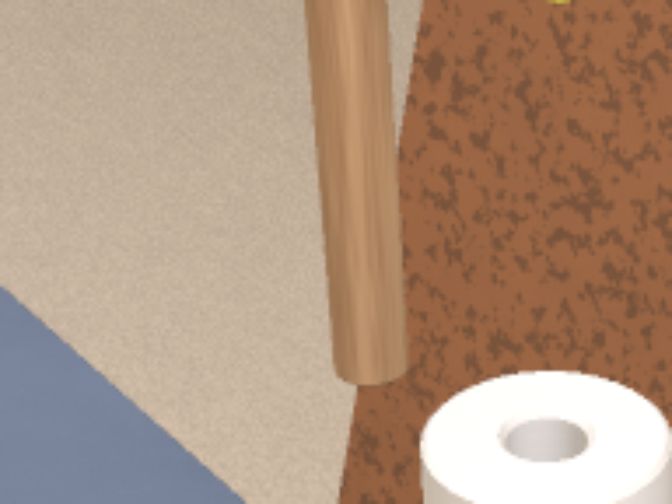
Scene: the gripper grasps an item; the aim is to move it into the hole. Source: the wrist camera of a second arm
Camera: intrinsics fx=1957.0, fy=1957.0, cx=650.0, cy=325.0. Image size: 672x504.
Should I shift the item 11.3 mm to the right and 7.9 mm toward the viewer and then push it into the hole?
Yes. It's already straight, so go ahead.
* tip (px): [371, 369]
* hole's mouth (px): [546, 434]
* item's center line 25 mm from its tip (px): [347, 18]
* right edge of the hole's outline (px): [588, 432]
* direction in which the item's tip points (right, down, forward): [-0.01, 0.86, 0.51]
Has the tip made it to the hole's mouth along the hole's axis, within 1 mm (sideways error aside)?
yes
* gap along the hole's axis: 0.7 mm
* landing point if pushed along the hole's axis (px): [372, 377]
